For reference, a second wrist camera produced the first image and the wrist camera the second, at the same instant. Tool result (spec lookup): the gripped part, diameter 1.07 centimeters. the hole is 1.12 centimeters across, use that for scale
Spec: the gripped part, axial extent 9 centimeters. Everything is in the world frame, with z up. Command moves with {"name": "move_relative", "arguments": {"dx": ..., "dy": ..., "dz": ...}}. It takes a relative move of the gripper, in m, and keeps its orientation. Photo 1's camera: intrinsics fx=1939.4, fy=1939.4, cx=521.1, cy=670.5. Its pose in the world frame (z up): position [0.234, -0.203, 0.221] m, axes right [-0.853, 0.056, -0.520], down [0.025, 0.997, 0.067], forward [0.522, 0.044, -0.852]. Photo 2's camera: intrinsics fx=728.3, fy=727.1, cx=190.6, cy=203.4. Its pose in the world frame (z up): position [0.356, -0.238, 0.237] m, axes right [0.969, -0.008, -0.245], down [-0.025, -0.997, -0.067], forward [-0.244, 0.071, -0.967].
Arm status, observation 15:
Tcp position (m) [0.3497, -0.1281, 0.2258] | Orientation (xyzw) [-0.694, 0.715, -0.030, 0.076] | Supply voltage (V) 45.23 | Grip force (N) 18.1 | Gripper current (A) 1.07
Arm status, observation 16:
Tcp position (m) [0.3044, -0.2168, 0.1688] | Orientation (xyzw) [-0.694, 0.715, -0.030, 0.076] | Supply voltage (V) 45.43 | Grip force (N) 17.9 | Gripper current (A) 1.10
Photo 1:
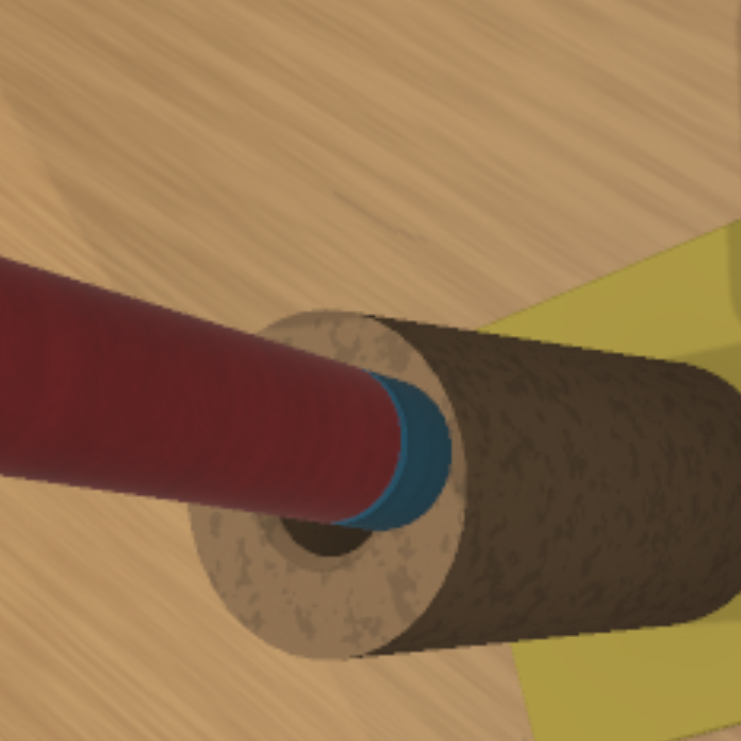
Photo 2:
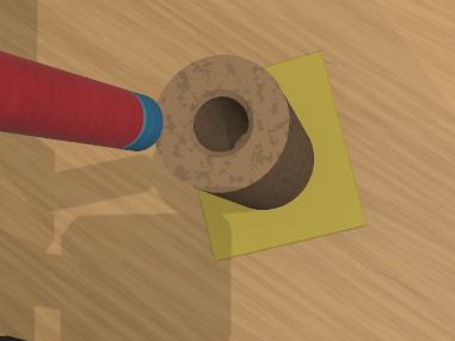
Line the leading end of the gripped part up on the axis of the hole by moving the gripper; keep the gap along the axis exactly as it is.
{"name": "move_relative", "arguments": {"dx": 0.0134, "dy": 0.0010, "dz": 0.0000}}

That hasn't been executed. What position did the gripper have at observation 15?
[0.3497, -0.1281, 0.2258]
